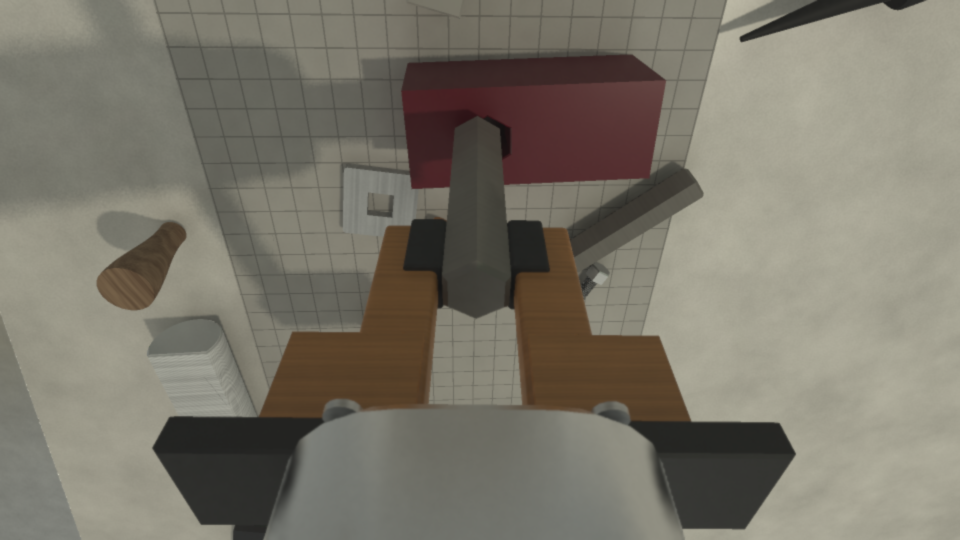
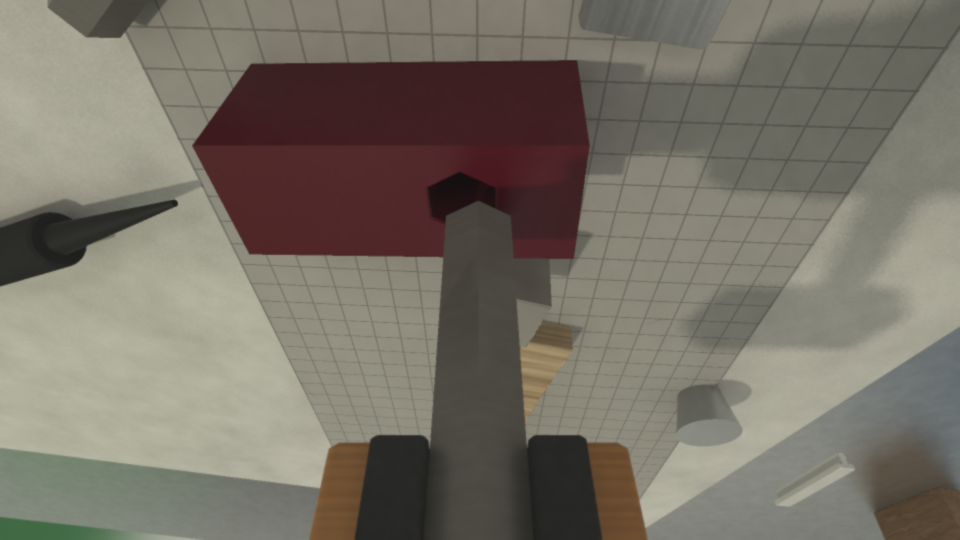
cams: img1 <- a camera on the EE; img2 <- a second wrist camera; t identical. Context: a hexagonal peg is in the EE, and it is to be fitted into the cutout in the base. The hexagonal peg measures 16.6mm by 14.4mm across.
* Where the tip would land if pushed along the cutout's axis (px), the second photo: (479, 213)

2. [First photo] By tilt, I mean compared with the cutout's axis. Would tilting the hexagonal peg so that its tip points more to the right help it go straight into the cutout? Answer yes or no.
no

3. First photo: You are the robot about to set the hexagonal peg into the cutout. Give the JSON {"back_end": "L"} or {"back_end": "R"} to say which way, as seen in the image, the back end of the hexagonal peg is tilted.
{"back_end": "L"}

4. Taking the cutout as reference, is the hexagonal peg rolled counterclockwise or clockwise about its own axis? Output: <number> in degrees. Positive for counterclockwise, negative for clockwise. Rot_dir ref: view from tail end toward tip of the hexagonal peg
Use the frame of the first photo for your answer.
-2

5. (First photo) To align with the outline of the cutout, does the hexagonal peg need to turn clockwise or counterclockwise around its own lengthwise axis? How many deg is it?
2° counterclockwise
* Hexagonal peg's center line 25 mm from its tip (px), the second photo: (478, 308)
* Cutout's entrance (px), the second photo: (462, 203)
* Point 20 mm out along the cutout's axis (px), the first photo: (492, 166)
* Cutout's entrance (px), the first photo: (487, 142)
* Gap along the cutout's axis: 4.4 mm
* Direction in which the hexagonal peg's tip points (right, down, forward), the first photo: [0.00, -0.61, 0.79]

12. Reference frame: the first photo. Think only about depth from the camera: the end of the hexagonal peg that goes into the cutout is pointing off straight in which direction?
Toward the camera

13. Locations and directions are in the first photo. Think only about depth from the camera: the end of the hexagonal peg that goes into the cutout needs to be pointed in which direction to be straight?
Away from the camera
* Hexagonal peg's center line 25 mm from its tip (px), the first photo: (476, 175)
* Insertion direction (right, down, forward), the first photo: [-0.06, -0.56, 0.83]
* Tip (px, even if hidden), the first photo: (477, 138)
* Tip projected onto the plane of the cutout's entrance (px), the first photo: (476, 134)
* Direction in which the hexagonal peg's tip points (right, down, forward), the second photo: [0.00, -0.70, 0.72]

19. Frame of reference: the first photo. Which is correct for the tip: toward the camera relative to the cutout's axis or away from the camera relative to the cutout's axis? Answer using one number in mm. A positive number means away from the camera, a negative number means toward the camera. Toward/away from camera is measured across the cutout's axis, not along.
-3.6

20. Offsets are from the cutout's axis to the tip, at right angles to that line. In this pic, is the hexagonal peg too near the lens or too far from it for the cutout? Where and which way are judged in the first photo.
Too near
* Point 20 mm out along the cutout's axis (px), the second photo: (455, 267)
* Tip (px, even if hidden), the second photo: (478, 226)

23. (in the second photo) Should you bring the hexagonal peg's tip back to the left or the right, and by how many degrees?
The right, 3°

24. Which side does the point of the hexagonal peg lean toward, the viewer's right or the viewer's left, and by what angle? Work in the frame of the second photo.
The viewer's left, 3°

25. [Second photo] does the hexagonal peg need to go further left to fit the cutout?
yes

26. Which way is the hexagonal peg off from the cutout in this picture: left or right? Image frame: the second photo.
right
